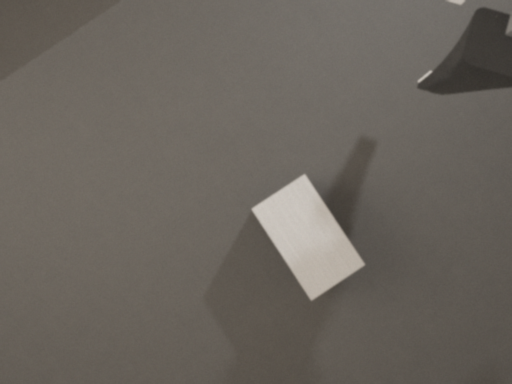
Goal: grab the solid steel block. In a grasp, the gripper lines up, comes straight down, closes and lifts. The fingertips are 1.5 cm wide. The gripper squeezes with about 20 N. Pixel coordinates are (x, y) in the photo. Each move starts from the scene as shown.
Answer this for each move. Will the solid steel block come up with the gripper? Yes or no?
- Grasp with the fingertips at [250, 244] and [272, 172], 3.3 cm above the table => No
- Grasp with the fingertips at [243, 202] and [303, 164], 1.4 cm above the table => No
